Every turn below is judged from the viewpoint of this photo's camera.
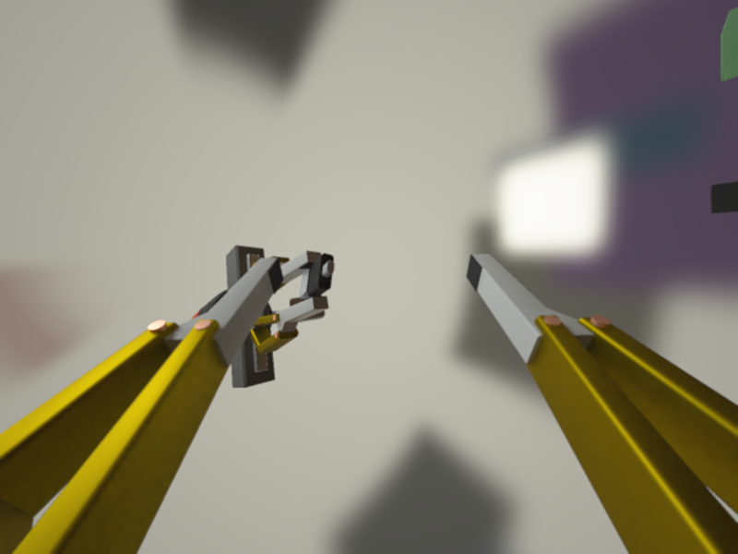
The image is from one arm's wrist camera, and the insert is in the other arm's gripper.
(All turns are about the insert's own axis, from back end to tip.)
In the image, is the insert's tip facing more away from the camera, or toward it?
Toward
